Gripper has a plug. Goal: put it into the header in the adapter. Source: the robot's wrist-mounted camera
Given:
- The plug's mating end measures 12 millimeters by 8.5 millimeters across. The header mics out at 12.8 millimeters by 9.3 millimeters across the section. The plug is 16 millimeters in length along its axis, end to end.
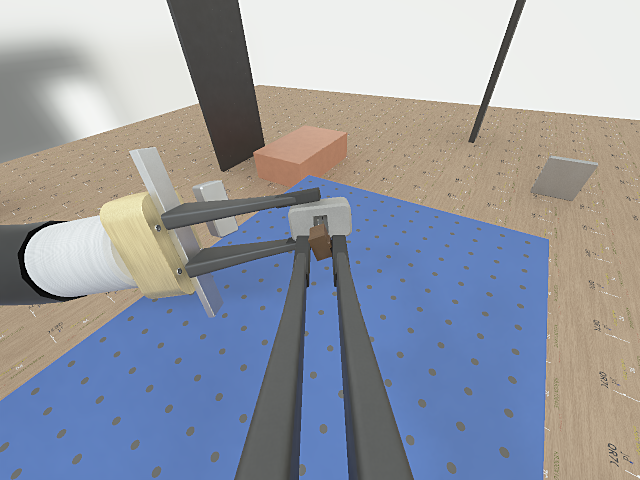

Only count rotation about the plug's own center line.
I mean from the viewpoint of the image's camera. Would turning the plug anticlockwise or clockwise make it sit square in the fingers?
clockwise

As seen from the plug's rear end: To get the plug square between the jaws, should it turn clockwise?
yes
